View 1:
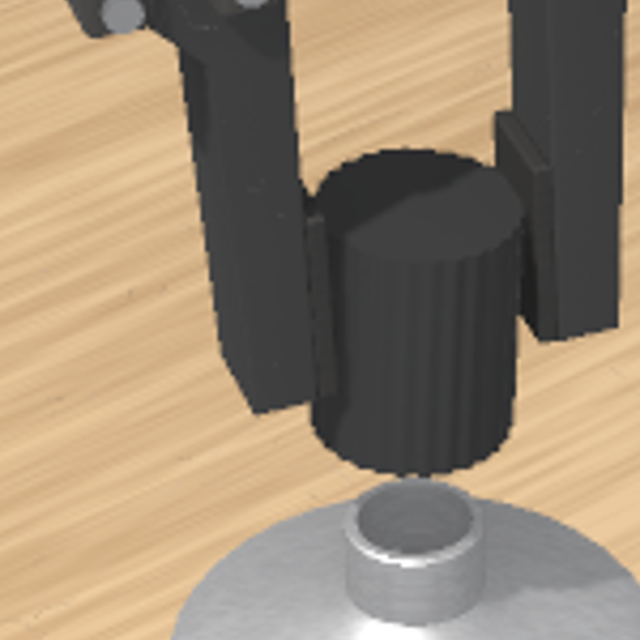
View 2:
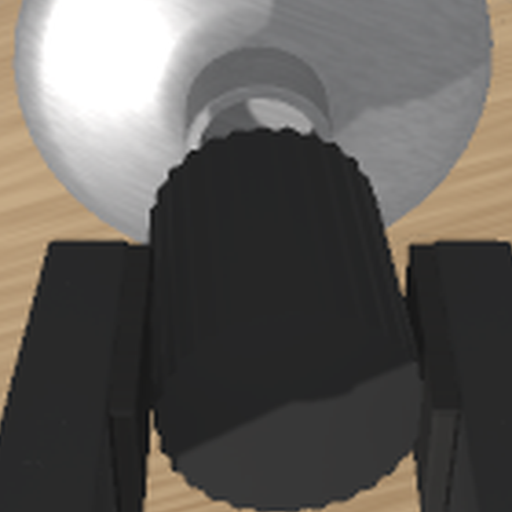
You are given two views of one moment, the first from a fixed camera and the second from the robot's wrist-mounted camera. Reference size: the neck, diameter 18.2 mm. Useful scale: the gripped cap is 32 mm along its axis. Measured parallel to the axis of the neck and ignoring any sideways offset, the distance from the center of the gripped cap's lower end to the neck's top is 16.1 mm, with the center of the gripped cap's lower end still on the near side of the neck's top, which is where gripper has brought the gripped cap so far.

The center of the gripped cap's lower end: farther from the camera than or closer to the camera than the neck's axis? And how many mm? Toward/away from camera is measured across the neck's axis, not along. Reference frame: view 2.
0.3 mm closer

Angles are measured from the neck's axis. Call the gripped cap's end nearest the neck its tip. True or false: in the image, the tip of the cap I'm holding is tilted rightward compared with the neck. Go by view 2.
False
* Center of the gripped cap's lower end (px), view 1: (411, 417)
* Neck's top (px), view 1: (414, 518)
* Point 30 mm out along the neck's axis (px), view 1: (410, 328)
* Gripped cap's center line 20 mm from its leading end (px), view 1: (415, 285)
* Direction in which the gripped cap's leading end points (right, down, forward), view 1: [-0.08, 0.79, 0.61]
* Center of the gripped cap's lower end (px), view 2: (264, 225)
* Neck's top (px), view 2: (259, 152)
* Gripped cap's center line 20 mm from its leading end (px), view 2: (280, 338)
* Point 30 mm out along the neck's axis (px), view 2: (269, 303)
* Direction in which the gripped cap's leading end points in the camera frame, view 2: [-0.08, -0.60, 0.80]
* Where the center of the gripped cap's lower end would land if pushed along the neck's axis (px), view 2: (259, 150)
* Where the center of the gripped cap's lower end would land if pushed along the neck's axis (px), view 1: (413, 517)
